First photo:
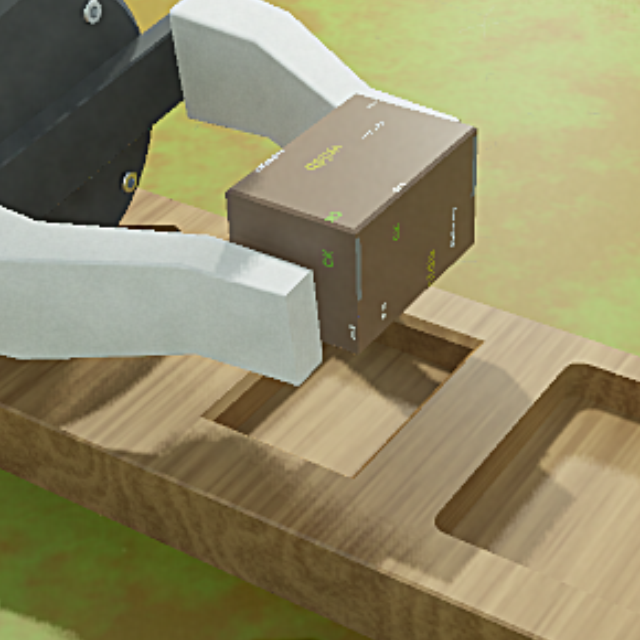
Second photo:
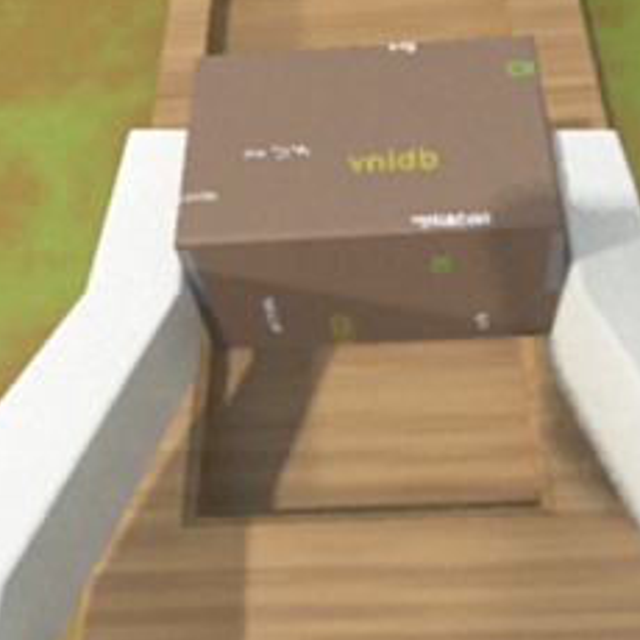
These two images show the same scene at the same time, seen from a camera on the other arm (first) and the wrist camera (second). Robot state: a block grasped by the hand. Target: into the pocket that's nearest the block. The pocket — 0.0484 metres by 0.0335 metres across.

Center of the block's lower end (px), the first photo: (358, 278)
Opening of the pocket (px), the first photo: (346, 377)
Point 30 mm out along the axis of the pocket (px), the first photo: (342, 254)
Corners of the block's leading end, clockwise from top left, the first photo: (240, 311), (358, 211), (469, 247), (357, 354)
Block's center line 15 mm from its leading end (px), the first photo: (356, 210)
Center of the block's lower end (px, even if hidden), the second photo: (378, 249)
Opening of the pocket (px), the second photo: (363, 391)
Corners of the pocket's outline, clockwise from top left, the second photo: (212, 296), (514, 282), (543, 502), (193, 514)
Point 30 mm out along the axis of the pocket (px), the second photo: (346, 291)
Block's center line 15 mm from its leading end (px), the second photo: (370, 185)
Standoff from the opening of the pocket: 29.1 mm
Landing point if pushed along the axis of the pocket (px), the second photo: (391, 349)
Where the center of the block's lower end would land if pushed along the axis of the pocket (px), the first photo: (361, 398)
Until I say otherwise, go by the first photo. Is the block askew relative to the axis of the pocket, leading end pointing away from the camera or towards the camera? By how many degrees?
0°
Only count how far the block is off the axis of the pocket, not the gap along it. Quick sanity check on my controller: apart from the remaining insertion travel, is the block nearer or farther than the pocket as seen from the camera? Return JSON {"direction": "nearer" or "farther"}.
{"direction": "nearer"}
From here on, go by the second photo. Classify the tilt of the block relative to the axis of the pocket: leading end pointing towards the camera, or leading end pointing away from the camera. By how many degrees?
0°
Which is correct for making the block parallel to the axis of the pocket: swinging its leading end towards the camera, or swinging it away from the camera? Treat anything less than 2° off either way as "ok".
ok
